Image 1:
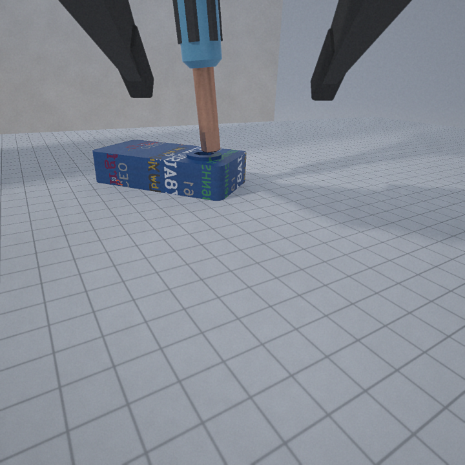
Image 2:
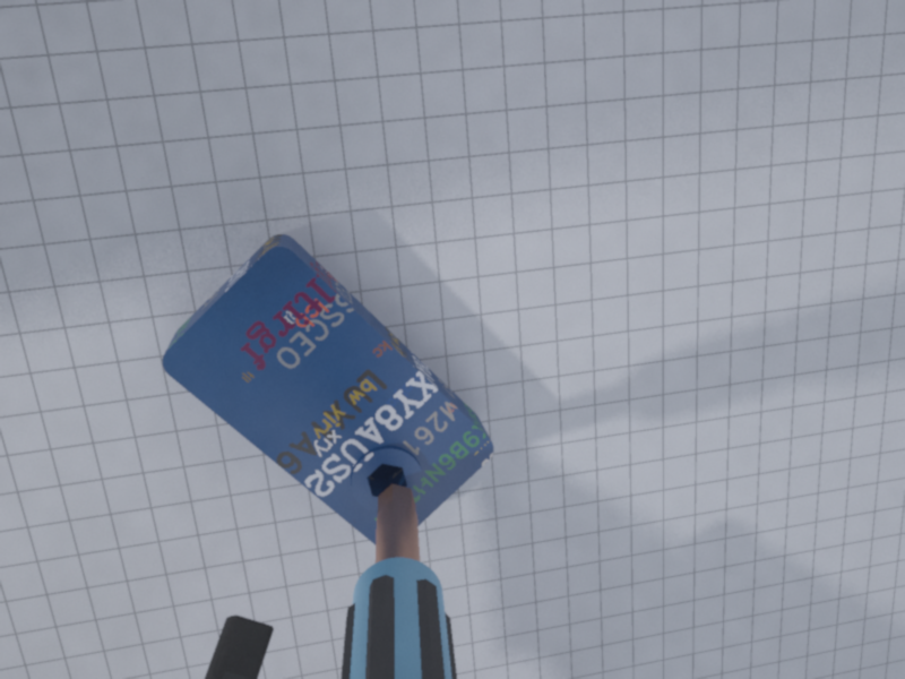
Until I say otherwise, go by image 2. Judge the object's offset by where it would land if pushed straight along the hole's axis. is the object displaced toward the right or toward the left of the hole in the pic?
toward the right
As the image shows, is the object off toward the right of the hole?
Yes
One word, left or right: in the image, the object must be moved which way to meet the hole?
left
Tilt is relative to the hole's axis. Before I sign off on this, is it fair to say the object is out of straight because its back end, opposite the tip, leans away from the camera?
No
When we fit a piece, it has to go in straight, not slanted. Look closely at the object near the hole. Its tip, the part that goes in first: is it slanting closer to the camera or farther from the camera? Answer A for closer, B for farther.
B
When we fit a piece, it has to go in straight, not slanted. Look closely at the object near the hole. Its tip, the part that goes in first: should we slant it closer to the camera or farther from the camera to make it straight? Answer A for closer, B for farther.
A
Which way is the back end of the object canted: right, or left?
It's canted left.
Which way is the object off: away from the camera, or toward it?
away
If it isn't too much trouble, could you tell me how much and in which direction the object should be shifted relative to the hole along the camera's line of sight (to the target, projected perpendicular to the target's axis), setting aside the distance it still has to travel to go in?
4.5 mm toward the camera
